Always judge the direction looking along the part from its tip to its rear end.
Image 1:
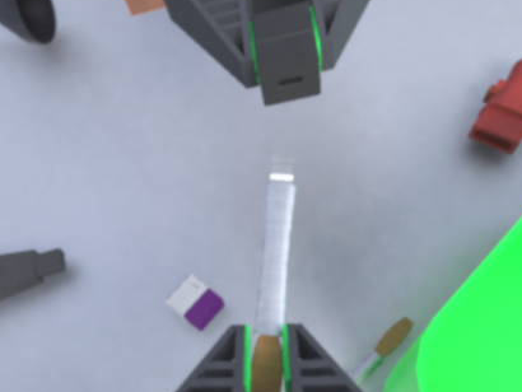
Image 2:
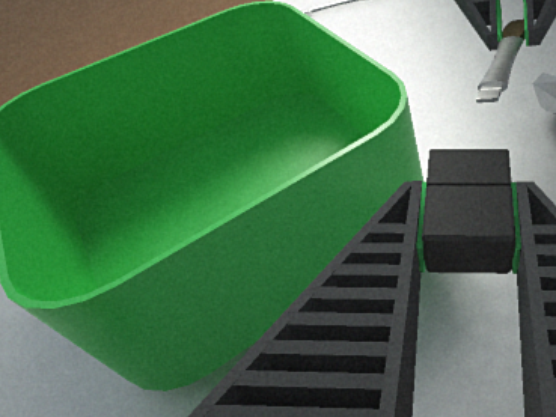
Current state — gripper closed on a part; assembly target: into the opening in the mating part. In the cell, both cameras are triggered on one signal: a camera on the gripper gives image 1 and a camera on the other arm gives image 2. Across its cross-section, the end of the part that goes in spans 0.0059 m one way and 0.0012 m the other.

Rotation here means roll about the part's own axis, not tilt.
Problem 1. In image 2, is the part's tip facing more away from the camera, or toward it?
toward

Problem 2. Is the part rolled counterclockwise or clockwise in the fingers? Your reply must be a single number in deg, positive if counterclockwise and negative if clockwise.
0
